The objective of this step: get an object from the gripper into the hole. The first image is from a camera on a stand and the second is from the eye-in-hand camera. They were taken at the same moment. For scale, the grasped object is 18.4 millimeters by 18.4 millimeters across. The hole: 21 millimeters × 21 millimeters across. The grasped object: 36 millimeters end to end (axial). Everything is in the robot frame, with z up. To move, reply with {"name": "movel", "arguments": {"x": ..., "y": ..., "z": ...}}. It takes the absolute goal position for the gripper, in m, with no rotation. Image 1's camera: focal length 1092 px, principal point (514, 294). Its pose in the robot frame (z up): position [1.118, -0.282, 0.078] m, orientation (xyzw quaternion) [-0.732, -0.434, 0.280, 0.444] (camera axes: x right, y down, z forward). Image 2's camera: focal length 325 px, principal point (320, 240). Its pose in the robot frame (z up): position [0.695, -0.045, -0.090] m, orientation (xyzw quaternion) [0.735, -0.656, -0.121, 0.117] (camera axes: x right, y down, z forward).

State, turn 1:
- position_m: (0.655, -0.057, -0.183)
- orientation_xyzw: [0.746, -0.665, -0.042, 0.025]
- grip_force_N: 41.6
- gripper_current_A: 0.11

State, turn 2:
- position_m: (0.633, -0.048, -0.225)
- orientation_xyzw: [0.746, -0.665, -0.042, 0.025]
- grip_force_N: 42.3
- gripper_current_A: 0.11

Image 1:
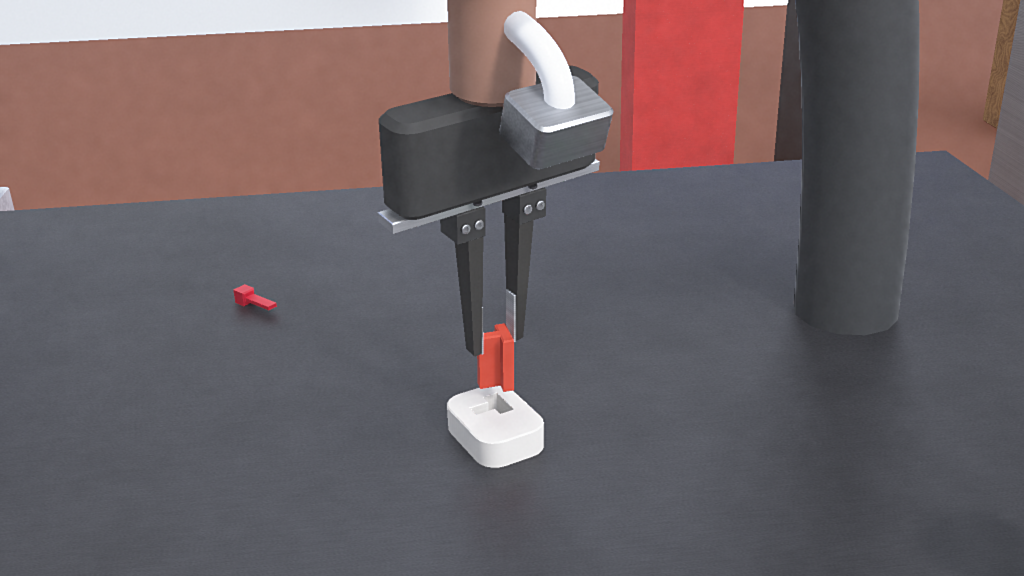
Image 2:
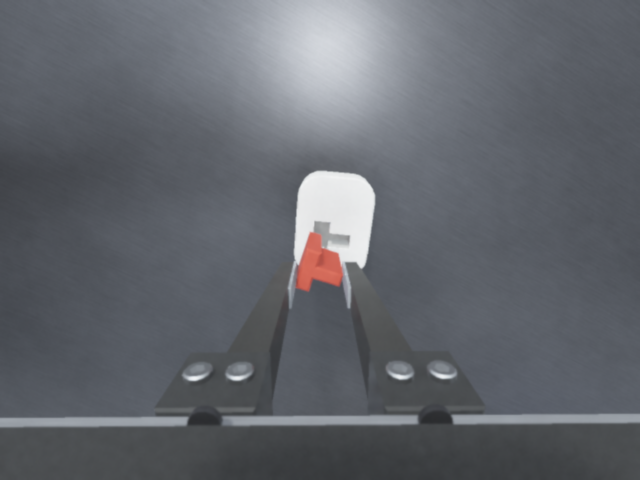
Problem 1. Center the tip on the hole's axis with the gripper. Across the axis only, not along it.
{"name": "movel", "arguments": {"x": 0.636, "y": -0.053, "z": -0.225}}
